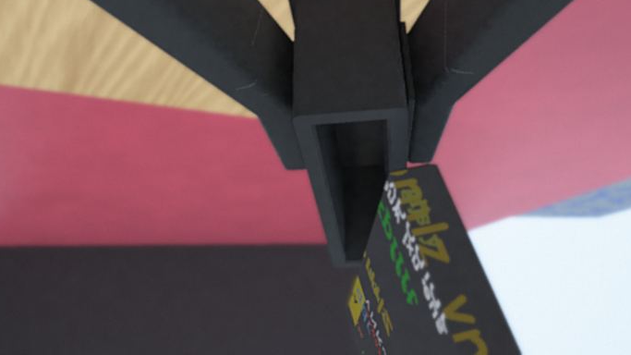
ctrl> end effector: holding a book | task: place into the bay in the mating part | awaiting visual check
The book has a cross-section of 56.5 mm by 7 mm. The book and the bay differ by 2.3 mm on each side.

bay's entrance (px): [361, 207]
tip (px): [380, 249]
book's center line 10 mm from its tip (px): [399, 304]
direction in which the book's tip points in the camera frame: [-0.24, -0.78, 0.57]
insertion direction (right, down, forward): [0.00, -0.83, 0.56]
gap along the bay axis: 12.7 mm
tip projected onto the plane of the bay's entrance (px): [375, 186]
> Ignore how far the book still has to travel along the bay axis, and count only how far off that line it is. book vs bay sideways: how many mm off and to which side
2.9 mm, right
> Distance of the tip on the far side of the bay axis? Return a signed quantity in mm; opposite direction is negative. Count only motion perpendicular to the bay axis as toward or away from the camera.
-8.8
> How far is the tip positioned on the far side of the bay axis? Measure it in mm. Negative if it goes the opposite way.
-8.8
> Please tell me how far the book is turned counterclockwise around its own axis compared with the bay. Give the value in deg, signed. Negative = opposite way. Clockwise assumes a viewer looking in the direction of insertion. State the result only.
-11
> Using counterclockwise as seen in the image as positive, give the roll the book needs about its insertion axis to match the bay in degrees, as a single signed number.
11
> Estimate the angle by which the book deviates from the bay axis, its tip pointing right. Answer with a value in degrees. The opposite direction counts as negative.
-14
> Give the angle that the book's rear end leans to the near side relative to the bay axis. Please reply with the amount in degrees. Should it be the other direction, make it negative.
0
